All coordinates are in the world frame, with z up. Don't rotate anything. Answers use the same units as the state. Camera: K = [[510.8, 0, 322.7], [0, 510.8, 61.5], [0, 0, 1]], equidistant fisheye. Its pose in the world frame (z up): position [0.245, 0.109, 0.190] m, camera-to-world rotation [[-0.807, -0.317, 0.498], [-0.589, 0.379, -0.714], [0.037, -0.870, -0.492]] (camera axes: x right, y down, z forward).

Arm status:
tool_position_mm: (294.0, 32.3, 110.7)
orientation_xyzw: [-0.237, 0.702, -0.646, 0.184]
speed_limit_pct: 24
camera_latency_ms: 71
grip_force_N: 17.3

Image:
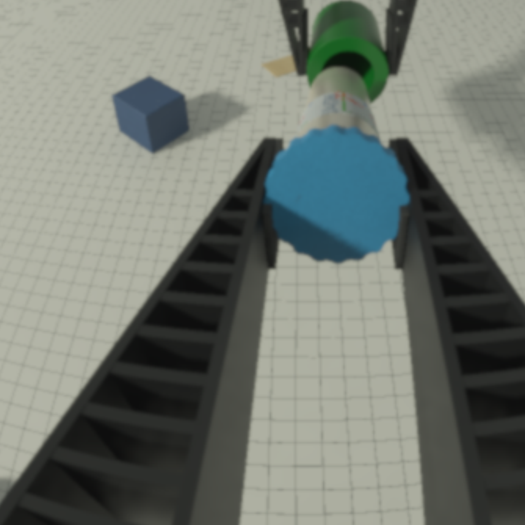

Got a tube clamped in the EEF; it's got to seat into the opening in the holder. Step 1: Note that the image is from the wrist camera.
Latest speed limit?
24%
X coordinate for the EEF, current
294.0
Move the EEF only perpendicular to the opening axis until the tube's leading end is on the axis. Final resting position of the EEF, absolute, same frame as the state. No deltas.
(290.7, 30.1, 110.6)
